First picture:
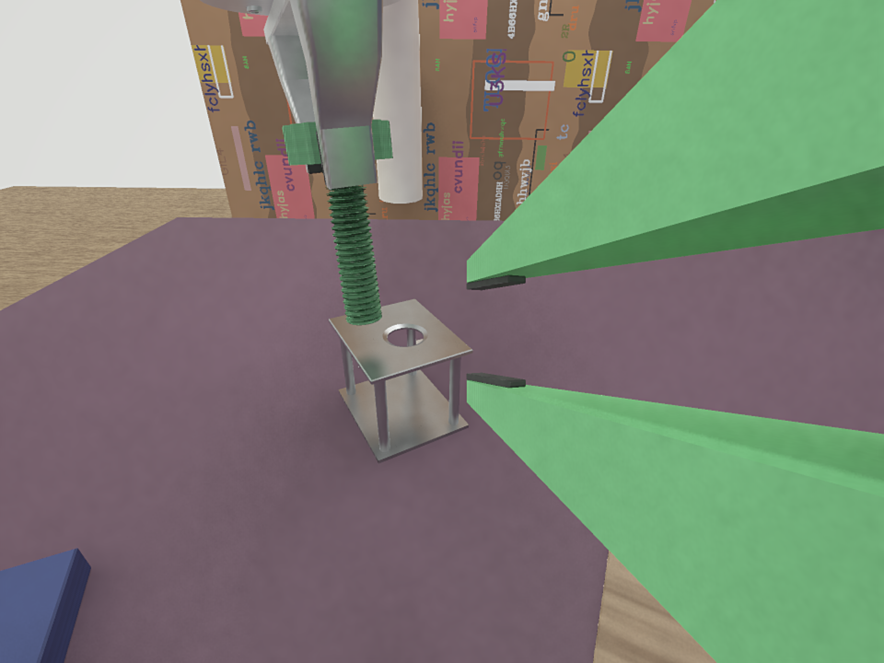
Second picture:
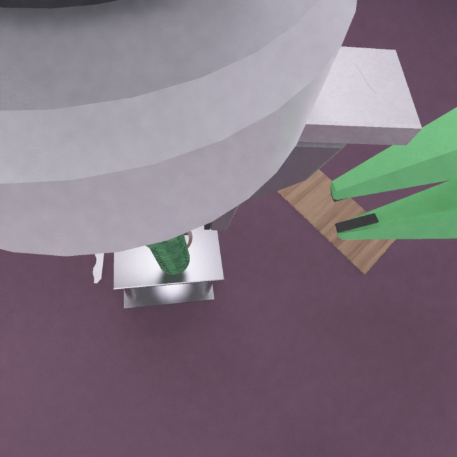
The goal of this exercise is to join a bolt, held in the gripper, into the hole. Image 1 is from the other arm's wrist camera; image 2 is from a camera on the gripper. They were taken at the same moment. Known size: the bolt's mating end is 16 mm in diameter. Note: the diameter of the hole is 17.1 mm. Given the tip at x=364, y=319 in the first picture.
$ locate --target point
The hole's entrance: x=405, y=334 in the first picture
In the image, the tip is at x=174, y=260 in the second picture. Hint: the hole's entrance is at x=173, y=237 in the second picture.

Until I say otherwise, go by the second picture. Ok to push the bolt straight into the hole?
No. Swing the bolt's top 9 degrees to the right, pivoting on its tip. Move the bolt 1.0 mm to the left and 18.6 mm further from the camera. Then slide it straight in.
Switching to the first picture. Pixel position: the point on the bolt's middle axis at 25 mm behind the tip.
x=356, y=262
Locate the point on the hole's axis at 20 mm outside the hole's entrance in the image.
x=403, y=296
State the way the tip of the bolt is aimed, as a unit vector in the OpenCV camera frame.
[0.06, 0.92, 0.39]
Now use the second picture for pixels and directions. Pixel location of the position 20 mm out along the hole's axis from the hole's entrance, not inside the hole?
x=174, y=220
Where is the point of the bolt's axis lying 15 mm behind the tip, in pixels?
x=170, y=249
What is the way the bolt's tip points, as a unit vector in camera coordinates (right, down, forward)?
[-0.01, 0.43, 0.90]
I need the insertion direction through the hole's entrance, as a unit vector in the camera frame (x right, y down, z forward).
[-0.16, 0.44, 0.88]
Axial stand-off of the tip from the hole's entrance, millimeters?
12.8 mm
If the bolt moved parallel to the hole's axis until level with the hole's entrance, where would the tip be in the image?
x=174, y=268
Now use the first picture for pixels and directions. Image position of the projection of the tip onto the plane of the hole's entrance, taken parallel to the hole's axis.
x=366, y=344
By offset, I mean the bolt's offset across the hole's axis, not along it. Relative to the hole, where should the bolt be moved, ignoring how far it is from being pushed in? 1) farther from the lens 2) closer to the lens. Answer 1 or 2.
1
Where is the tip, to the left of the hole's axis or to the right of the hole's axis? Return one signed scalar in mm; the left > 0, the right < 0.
17.7
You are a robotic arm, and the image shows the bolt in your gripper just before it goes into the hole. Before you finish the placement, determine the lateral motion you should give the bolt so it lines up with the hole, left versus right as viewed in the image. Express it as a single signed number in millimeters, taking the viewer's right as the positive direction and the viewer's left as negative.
+17.7 mm
